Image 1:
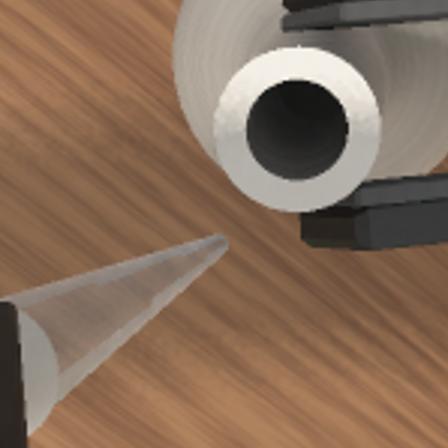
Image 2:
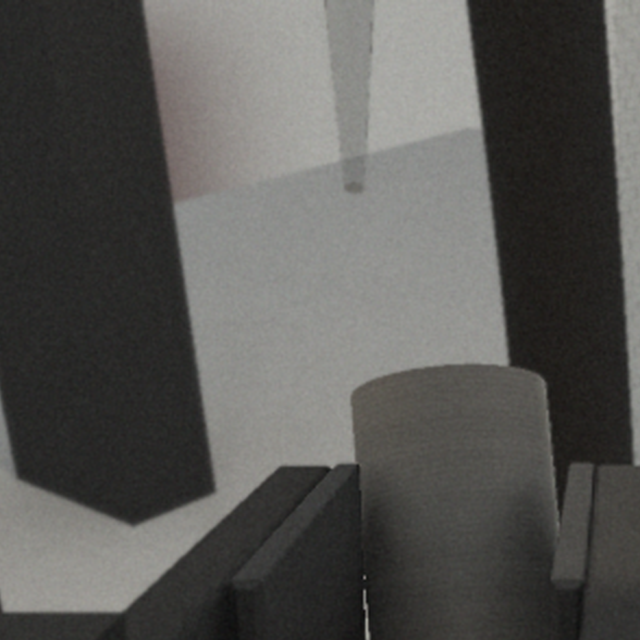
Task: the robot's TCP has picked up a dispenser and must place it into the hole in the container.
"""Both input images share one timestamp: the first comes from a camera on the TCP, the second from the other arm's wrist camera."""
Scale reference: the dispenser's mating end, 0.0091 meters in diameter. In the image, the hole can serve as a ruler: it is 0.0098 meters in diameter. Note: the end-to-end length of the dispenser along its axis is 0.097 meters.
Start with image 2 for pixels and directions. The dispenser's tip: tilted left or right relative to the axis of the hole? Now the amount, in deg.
Left, 2.1°
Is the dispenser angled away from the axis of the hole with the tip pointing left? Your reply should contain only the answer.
Yes
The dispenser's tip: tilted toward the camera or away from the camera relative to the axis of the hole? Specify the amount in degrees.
Toward, 11.8°
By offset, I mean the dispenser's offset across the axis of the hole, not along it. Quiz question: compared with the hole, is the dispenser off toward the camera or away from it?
Away from it
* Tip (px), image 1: [219, 244]
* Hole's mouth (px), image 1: [296, 130]
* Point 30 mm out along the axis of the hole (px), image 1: [279, 171]
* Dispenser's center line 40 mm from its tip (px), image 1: [61, 331]
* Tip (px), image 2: [354, 187]
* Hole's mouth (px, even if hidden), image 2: [448, 392]
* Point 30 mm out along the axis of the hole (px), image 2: [418, 52]
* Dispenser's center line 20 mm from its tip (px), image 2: [349, 4]
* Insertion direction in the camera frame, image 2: [0.10, 0.98, -0.17]
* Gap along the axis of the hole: 21 mm
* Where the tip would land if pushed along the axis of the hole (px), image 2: [372, 419]
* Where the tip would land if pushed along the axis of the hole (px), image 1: [236, 209]
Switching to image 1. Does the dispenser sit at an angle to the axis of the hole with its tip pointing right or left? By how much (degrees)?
Right, 11.9°
